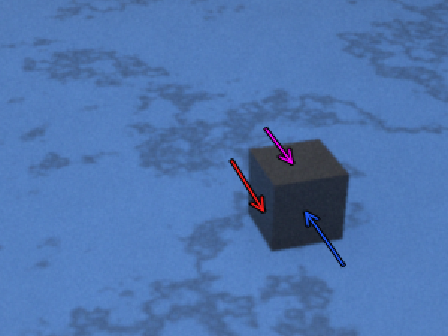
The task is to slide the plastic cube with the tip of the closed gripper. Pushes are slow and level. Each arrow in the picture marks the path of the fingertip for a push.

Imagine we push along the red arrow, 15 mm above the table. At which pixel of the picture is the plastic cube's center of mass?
[295, 194]

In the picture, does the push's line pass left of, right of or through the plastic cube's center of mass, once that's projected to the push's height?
Left of it

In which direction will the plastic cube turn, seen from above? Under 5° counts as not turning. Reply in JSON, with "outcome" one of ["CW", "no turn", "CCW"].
{"outcome": "CCW"}
